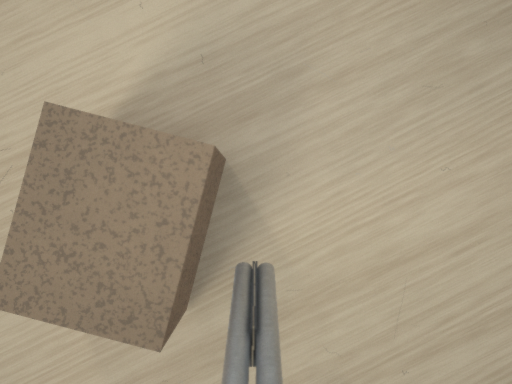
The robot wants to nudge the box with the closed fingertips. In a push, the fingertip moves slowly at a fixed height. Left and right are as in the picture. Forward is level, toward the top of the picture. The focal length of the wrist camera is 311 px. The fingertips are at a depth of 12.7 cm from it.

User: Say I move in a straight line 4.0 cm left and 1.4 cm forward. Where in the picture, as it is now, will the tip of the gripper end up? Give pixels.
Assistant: (157, 243)

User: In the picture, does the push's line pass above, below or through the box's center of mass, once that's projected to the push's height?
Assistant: Through it

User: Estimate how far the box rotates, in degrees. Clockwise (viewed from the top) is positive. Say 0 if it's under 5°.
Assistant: 0
